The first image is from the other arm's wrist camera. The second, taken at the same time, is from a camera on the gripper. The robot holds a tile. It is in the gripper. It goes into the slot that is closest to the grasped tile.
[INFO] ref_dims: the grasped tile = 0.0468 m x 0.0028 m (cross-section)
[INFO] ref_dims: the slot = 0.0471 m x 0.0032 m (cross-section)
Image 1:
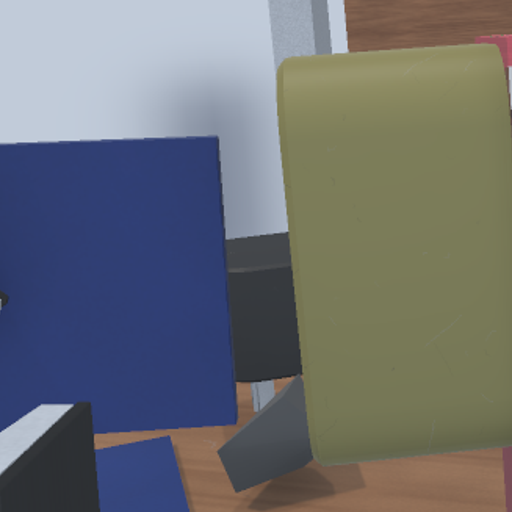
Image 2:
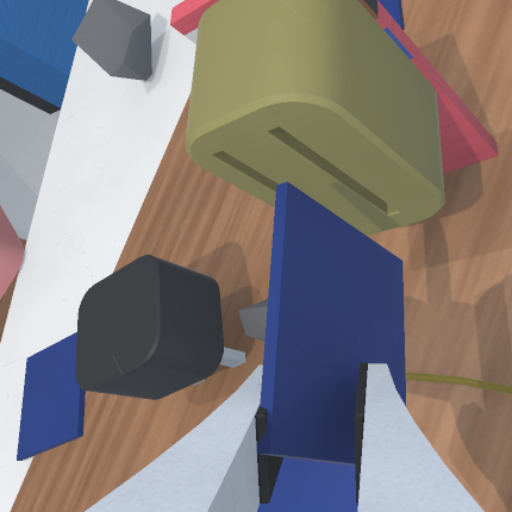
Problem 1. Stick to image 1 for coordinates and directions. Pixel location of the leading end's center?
(227, 282)
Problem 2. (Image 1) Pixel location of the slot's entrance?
(299, 258)
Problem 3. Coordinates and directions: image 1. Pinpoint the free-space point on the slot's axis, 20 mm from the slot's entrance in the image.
(171, 269)
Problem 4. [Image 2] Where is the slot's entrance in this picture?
(340, 177)
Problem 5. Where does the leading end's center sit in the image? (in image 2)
(347, 227)
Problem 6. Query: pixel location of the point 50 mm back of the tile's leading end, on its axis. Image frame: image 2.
(343, 456)
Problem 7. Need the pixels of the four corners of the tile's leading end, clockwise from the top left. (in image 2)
(276, 184), (287, 180), (402, 260), (393, 262)
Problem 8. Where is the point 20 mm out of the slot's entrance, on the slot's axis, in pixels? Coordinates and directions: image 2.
(340, 257)
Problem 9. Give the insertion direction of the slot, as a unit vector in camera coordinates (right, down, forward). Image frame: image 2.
[-0.03, -0.92, 0.38]
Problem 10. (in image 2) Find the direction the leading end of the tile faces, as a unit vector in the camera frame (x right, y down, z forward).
[0.00, -0.91, 0.41]
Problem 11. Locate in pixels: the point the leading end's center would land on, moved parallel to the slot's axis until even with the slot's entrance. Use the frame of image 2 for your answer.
(347, 182)
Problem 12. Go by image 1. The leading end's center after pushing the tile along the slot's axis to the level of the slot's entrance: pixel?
(300, 276)
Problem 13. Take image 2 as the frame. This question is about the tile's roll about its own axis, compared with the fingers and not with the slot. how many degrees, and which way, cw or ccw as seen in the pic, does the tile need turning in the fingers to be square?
31° cw
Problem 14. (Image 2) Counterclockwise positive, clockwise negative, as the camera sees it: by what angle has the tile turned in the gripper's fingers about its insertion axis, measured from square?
31°
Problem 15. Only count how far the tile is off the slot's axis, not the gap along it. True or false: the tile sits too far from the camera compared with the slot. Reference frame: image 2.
True
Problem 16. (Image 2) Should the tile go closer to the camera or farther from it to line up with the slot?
Closer
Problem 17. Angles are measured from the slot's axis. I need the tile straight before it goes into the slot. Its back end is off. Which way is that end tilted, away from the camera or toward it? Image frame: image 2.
Toward the camera.
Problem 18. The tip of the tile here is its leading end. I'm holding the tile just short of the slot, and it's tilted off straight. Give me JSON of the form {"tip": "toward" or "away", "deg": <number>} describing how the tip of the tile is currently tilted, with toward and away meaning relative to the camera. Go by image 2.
{"tip": "away", "deg": 2}
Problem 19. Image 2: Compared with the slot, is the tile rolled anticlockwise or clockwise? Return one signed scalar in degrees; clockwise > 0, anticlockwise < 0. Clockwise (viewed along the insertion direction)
+1
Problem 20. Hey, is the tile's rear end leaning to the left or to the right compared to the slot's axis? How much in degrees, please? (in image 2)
left, 1°
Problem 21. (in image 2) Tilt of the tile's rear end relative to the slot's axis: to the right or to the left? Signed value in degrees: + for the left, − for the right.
+1
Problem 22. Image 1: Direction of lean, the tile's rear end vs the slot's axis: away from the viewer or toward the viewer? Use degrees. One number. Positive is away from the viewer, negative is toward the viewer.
-1
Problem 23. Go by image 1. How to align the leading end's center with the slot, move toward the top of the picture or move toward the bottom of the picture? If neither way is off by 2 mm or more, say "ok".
up
